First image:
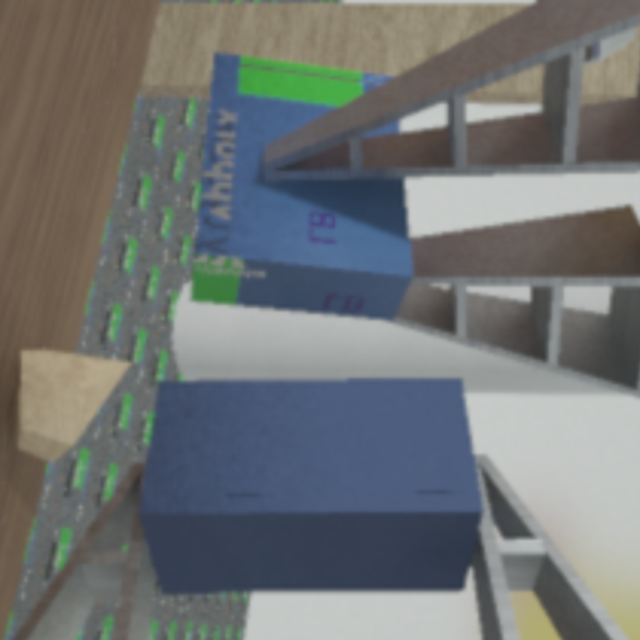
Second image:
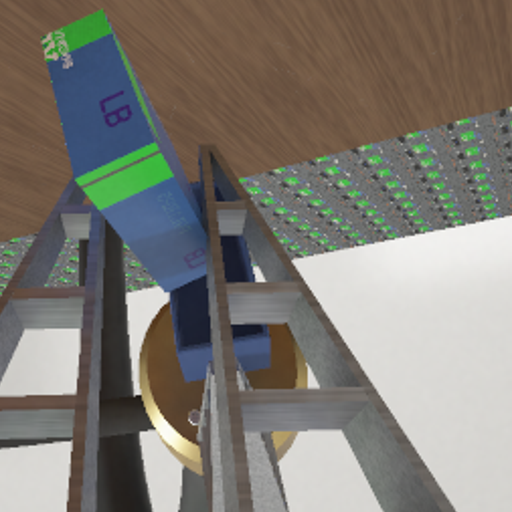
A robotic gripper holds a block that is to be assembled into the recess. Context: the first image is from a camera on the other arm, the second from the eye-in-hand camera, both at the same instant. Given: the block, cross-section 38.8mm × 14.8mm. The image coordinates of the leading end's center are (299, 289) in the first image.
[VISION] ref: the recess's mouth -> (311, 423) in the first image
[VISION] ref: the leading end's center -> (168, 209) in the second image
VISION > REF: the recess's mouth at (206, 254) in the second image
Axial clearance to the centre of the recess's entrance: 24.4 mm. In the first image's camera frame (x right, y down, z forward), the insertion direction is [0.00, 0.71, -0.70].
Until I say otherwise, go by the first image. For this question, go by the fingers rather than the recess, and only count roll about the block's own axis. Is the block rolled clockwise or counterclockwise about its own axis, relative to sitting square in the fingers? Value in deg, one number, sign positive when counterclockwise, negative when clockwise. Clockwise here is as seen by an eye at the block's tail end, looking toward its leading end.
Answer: 17

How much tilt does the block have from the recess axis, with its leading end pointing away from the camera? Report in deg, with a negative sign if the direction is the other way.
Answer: 10

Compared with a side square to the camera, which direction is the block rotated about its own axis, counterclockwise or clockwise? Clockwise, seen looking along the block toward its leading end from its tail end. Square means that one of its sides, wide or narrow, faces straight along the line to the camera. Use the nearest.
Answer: counterclockwise

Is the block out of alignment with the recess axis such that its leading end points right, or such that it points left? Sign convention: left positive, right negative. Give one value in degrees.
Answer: 0

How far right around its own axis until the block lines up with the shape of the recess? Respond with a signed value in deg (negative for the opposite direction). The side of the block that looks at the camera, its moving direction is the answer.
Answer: -11

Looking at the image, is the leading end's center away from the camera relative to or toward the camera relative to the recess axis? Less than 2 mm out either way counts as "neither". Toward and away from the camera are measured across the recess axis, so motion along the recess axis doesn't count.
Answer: toward

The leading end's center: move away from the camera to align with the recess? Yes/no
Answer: yes
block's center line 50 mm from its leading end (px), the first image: (300, 99)
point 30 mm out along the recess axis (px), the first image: (310, 297)
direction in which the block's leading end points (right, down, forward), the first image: [0.00, 0.82, -0.57]
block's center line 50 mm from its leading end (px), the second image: (95, 91)
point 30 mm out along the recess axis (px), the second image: (197, 199)
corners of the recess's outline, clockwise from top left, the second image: (158, 191), (226, 179), (264, 332), (180, 347)
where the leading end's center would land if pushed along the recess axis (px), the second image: (178, 252)
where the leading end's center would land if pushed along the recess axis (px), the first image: (298, 394)

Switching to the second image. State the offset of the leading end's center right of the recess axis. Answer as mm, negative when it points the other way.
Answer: -7.6

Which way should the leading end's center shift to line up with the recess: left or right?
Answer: right
